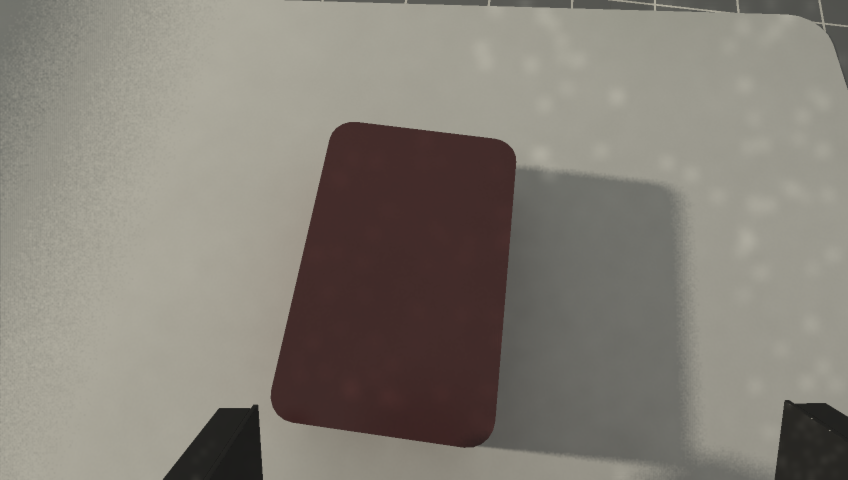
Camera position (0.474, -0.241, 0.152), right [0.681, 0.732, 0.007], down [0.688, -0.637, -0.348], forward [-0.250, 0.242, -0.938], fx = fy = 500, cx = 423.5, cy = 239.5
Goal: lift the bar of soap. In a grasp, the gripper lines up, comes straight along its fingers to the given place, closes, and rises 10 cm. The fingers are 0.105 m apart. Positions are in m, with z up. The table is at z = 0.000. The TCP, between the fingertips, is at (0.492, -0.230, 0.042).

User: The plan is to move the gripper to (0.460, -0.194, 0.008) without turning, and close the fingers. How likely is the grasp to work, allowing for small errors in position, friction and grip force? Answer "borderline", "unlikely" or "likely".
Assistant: unlikely

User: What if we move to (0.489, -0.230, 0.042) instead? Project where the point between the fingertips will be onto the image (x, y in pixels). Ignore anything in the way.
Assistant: (509, 440)

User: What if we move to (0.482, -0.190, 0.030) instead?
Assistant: (592, 300)

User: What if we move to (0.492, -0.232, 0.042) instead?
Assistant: (515, 459)

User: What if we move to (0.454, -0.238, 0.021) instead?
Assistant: (376, 354)
